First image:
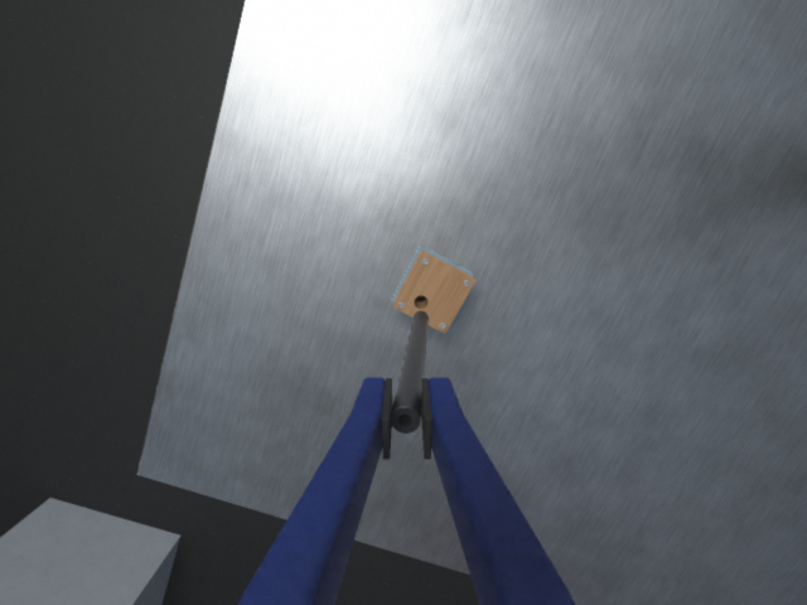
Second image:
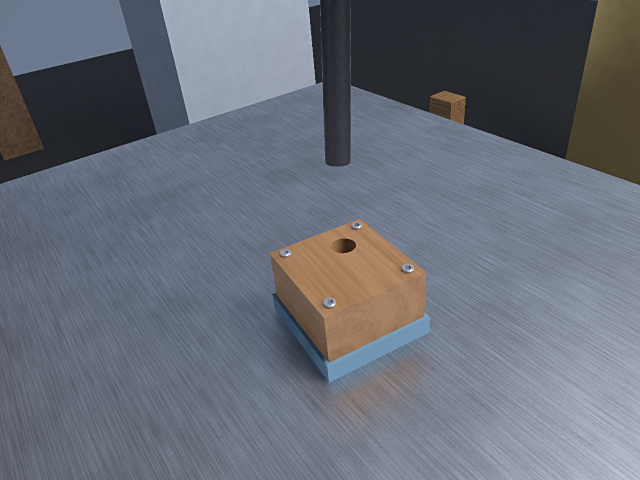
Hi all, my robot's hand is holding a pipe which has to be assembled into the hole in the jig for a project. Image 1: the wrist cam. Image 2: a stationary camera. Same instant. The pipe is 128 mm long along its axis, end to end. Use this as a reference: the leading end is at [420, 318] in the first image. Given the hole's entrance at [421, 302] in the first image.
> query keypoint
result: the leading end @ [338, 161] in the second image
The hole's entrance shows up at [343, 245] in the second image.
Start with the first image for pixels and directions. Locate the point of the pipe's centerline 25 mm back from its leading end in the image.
[419, 329]

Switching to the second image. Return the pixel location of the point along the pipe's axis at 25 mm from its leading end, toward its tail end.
[336, 101]

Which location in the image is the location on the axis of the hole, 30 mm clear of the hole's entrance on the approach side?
[339, 188]

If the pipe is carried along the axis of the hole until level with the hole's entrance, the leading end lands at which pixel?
[343, 243]

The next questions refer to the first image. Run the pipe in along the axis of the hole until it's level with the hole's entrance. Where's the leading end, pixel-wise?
[418, 303]

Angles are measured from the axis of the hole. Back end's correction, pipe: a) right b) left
a

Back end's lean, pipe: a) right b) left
b

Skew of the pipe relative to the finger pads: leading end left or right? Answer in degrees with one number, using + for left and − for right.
-5

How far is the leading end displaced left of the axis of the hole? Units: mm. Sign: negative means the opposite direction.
1.8
